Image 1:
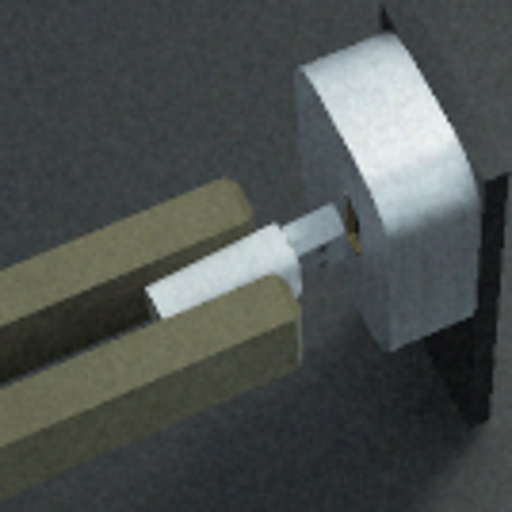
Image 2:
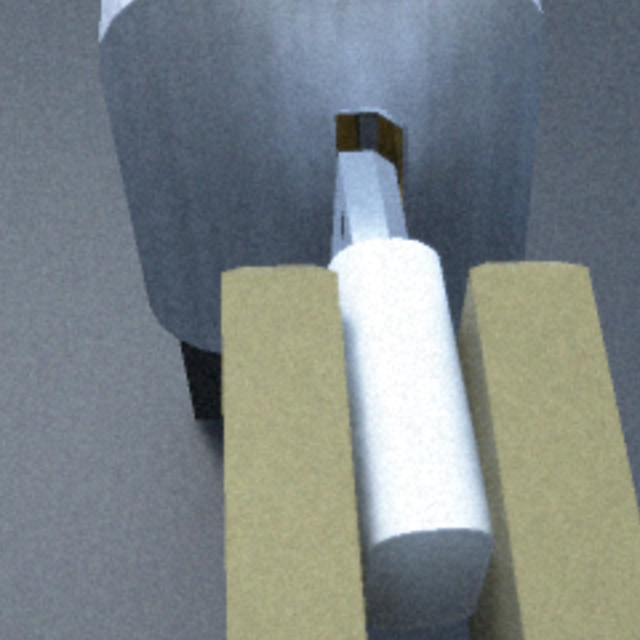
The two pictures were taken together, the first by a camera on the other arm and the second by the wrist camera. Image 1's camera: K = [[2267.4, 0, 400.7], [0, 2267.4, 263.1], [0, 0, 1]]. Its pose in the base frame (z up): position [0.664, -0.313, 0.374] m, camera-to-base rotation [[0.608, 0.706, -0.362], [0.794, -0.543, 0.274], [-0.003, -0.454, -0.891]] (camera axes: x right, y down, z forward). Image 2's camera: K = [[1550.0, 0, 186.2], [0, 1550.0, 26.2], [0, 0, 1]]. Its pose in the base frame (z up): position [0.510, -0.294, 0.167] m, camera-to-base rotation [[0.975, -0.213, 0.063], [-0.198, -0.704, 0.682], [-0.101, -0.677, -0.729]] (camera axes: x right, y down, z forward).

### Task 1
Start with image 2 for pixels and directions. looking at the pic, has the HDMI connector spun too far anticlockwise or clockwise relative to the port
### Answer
clockwise
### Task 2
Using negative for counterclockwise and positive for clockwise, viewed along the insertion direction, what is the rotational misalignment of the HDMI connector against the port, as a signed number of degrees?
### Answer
+4°
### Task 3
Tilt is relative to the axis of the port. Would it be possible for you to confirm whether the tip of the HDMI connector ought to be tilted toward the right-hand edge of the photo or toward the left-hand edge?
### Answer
It ought to be tilted toward the right-hand edge.
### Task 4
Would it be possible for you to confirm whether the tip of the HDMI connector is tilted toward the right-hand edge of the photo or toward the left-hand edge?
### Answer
It is tilted toward the left-hand edge.
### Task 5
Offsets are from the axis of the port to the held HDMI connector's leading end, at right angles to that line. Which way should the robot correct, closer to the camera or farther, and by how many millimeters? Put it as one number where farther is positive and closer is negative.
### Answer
-1.7 mm
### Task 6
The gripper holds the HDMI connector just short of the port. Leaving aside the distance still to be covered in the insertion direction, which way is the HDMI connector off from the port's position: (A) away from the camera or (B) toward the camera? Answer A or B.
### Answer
A
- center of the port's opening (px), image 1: [352, 227]
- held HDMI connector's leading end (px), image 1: [340, 232]
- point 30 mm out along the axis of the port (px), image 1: [173, 304]
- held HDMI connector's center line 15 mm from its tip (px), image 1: [254, 276]
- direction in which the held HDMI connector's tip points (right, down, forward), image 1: [0.87, -0.45, 0.21]
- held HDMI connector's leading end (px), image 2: [362, 201]
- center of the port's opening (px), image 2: [370, 169]
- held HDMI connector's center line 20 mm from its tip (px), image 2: [399, 428]
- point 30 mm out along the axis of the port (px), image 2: [405, 523]
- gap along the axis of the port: 1.8 mm
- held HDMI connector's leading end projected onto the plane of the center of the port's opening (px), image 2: [360, 183]
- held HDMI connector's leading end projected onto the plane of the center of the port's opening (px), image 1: [351, 228]
